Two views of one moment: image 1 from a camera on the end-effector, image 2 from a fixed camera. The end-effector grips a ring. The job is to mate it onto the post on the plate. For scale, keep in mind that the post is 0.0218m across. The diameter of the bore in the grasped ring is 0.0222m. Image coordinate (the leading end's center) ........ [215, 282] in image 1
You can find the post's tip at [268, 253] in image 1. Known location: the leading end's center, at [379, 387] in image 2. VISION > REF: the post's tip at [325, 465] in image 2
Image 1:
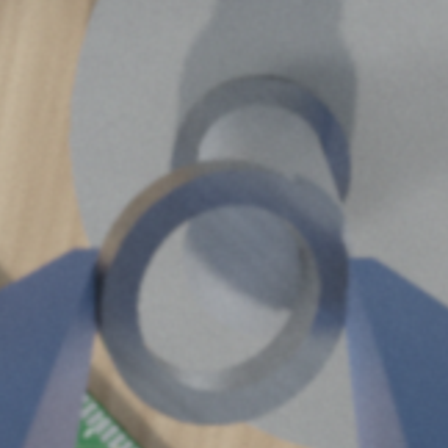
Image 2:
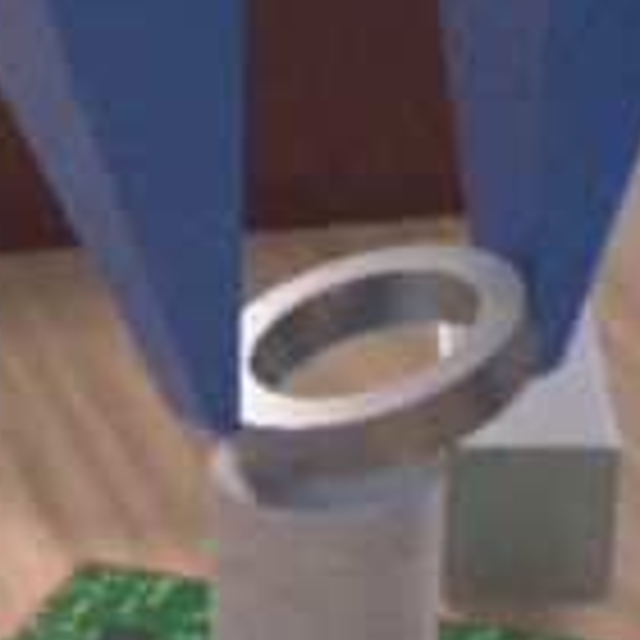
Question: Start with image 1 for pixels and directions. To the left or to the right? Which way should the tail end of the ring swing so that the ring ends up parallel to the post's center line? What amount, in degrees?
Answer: left, 19 degrees
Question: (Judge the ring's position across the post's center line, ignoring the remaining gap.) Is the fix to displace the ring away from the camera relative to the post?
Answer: No
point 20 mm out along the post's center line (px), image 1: [272, 308]
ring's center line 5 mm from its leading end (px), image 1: [228, 295]
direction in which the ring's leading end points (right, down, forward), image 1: [-0.32, -0.09, 0.94]
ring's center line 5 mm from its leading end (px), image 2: [365, 342]
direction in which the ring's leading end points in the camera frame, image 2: [0.31, 0.78, 0.54]
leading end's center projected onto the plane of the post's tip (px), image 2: [377, 445]
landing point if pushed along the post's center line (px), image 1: [216, 267]
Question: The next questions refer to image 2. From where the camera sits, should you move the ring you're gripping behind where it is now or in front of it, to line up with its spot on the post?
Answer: In front
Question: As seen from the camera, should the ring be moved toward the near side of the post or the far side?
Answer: near
